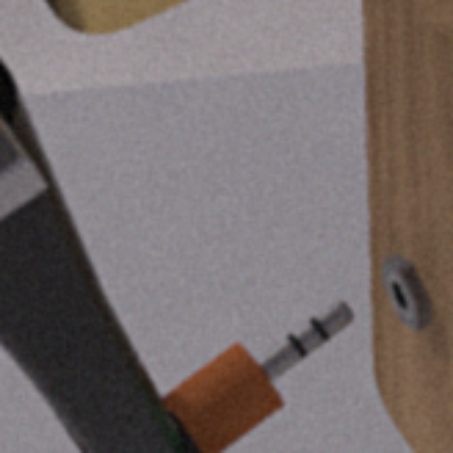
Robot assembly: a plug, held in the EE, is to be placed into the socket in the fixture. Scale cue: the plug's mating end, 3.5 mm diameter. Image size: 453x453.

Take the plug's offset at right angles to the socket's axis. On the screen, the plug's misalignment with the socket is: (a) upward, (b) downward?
(a) upward
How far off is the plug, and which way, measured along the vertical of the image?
1 mm toward the top
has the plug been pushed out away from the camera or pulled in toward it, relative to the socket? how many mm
pulled in toward the camera, 2 mm
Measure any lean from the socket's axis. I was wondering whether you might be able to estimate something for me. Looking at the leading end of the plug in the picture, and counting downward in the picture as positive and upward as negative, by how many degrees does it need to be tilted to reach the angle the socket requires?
+13°
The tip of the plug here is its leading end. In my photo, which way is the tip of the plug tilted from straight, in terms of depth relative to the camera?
Toward the camera
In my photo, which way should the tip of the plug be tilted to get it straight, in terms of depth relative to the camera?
Away from the camera
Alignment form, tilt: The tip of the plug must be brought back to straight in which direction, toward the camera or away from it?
The tip must be brought back 9° away from the camera.
